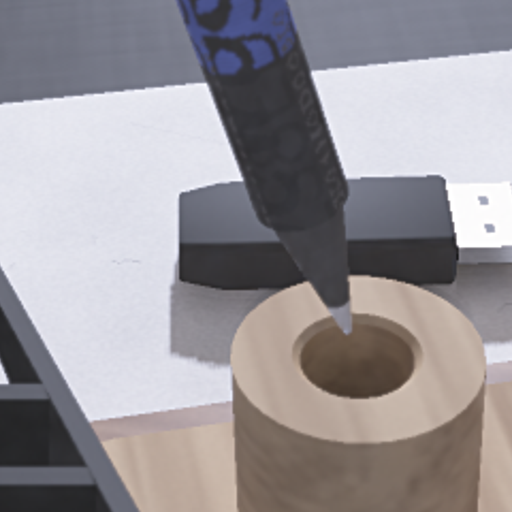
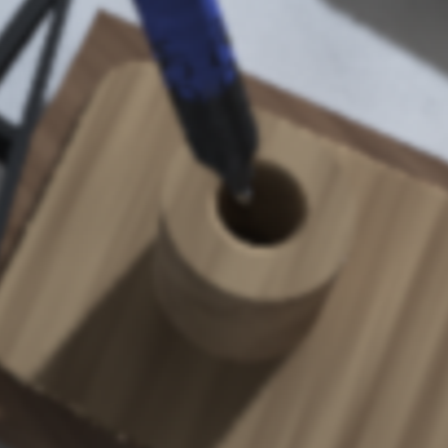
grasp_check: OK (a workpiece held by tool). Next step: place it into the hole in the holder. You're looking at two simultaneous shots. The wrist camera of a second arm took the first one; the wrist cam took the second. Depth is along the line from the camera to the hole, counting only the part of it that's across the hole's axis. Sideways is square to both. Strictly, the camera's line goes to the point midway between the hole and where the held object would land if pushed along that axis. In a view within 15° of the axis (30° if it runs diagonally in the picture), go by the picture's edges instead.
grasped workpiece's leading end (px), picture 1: [347, 330]
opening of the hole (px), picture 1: [357, 354]
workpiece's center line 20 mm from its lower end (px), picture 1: [285, 152]
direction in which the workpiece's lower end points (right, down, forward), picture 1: [0.34, 0.77, 0.55]
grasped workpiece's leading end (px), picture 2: [245, 200]
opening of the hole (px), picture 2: [258, 204]
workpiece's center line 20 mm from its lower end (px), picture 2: [215, 116]
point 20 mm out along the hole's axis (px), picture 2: [276, 141]
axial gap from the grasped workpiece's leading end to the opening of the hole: 5 mm
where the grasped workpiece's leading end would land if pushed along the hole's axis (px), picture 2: [241, 213]
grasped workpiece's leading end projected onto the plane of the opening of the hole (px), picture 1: [347, 371]
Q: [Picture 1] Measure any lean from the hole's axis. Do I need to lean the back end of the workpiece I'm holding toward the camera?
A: No.
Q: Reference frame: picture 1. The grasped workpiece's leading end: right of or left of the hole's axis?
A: left
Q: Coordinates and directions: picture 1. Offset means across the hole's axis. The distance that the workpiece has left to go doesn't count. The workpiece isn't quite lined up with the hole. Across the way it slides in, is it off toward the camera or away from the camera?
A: toward
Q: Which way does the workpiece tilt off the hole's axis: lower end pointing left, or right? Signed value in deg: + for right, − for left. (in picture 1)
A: 14
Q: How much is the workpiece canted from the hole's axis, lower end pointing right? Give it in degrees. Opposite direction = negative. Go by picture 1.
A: 14
